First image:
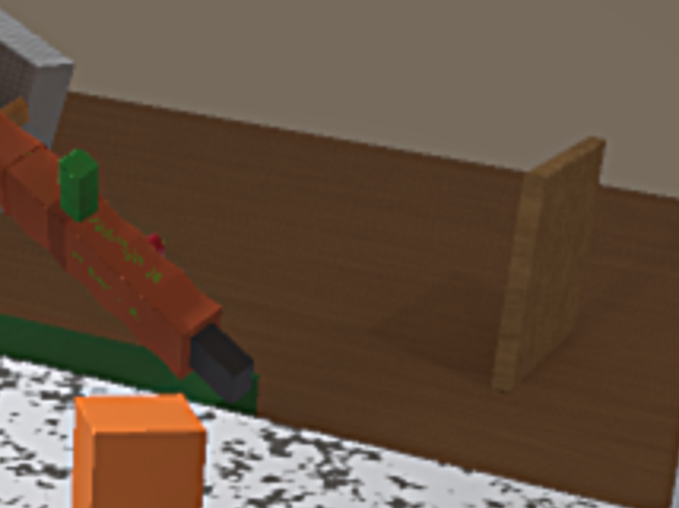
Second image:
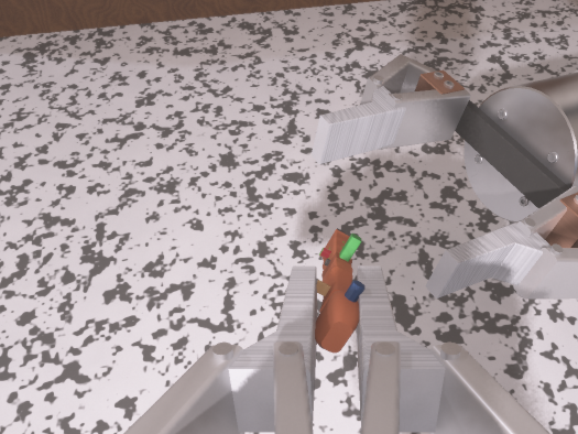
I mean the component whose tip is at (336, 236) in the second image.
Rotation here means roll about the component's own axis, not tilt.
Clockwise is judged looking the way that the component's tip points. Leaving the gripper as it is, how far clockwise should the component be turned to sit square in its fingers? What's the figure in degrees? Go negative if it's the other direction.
-30
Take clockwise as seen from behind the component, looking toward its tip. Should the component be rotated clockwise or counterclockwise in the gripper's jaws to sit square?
Counterclockwise
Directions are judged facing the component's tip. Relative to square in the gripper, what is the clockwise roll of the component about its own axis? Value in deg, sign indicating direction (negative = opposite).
-30
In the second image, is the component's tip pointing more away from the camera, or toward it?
Away
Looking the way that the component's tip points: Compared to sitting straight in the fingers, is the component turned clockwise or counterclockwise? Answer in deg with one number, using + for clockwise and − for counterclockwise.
+30
